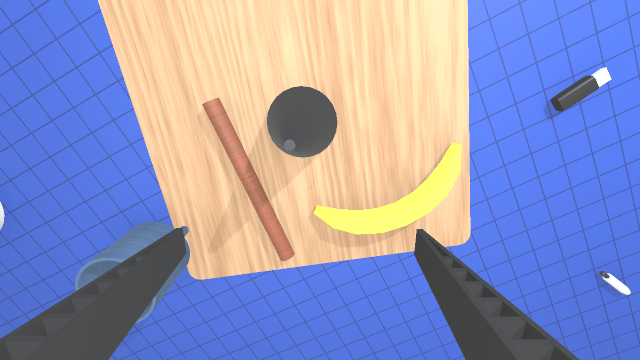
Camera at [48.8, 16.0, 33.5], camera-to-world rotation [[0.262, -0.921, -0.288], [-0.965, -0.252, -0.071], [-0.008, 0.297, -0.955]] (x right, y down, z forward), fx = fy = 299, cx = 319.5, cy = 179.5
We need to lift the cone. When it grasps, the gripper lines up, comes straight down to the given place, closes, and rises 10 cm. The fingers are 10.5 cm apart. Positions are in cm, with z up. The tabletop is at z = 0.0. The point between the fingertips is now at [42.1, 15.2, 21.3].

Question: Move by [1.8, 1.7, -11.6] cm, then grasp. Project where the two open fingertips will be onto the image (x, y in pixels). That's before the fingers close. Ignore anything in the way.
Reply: [229, 145] and [360, 145]

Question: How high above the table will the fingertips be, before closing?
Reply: 9.8 cm

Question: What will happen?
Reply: It's held firmly, and lifts cleanly.

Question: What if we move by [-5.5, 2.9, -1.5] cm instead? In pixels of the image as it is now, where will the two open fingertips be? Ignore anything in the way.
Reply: [131, 299] and [321, 301]

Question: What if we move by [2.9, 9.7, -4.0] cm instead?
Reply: [43, 112] and [239, 113]

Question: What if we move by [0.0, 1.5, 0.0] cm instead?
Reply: [151, 232] and [383, 234]

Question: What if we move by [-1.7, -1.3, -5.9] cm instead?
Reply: [239, 223] and [398, 224]
